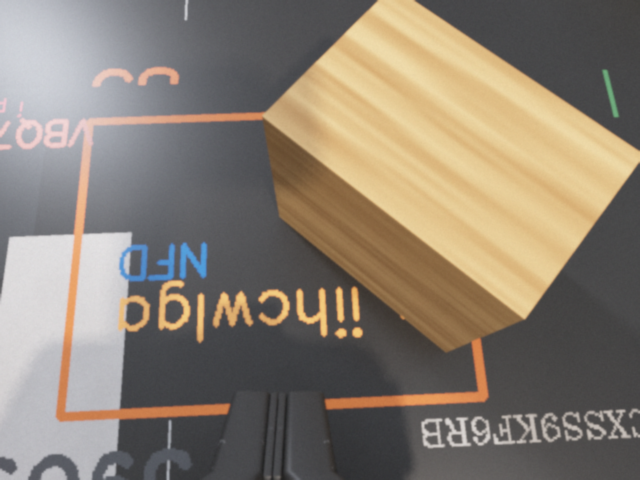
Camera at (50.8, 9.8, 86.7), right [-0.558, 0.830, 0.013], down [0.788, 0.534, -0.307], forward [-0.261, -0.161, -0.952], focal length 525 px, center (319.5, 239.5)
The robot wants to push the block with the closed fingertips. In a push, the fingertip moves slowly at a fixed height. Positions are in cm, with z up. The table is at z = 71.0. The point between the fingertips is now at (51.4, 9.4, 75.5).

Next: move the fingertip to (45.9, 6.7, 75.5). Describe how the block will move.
It slides, and turns clockwise by about 20° (seen from above).

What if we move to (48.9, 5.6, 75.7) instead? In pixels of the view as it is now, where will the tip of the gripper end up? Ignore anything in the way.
(207, 225)

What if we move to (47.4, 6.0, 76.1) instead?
(256, 175)

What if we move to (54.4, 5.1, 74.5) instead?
(42, 427)

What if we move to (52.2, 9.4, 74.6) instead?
(262, 457)
